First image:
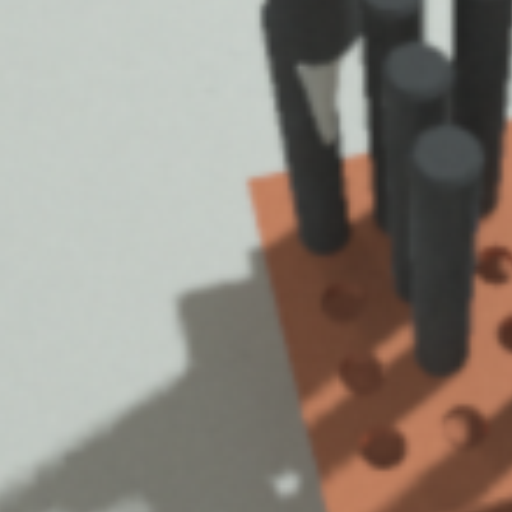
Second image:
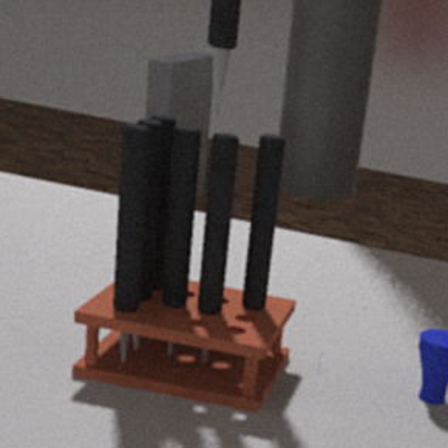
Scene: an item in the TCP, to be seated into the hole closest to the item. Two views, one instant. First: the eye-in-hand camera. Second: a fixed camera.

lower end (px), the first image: (328, 139)
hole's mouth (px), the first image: (362, 373)
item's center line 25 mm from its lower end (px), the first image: (315, 23)
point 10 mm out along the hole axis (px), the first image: (360, 353)
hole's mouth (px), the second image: (198, 323)
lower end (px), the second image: (216, 113)
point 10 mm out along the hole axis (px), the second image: (200, 299)
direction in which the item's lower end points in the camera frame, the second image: [-0.15, 0.91, 0.38]
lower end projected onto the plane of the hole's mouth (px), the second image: (197, 323)
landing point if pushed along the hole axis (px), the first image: (358, 372)
